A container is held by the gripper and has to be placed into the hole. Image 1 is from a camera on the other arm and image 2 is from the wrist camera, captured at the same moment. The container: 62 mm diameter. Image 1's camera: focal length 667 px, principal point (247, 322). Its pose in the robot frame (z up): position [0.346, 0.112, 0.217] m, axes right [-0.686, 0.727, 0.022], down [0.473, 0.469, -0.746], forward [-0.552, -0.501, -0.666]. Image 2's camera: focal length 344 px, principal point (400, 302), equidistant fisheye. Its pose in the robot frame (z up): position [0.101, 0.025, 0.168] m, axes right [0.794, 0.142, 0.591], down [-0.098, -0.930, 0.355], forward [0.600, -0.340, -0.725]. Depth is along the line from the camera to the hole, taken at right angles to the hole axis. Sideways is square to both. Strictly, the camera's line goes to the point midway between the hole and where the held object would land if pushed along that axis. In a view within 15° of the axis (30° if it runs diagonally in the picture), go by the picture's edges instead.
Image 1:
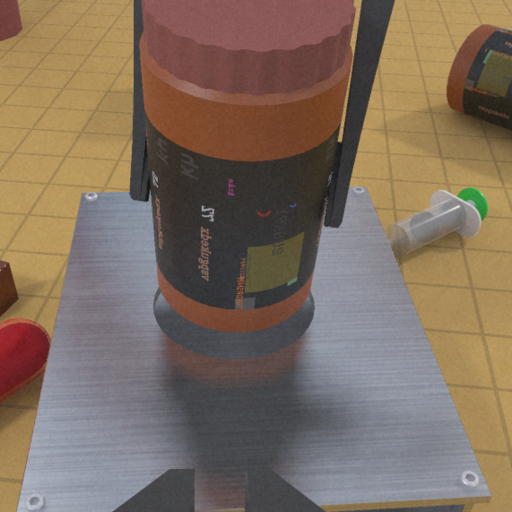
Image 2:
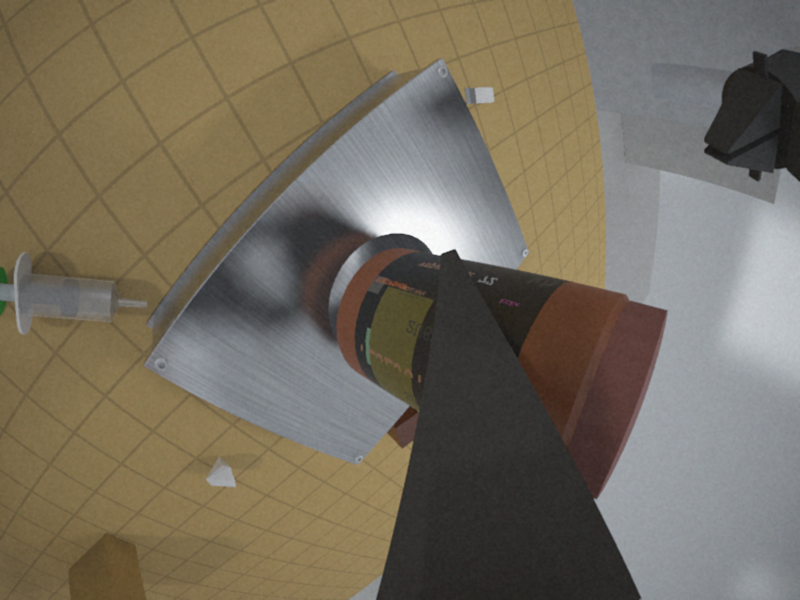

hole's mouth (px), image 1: (234, 302)
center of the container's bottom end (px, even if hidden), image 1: (234, 275)
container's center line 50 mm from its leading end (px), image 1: (240, 175)
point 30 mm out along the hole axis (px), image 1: (234, 240)
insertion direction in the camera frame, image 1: [-0.02, 0.75, 0.67]
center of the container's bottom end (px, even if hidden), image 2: (391, 314)
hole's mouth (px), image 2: (389, 298)
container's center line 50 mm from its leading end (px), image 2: (479, 348)
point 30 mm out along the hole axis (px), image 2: (429, 323)
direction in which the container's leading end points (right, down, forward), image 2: [-0.67, -0.23, 0.71]
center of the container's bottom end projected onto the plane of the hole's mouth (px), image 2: (380, 307)
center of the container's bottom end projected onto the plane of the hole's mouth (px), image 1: (234, 292)
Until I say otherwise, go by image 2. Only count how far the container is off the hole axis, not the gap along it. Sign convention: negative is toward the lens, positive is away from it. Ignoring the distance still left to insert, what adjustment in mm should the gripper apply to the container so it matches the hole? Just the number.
1.7
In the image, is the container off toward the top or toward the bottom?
Bottom
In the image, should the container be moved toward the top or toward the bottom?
Top
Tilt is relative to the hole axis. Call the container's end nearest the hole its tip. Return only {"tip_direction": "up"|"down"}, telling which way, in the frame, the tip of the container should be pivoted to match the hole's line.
{"tip_direction": "up"}
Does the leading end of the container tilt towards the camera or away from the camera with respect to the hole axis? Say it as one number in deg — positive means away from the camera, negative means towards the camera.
-1
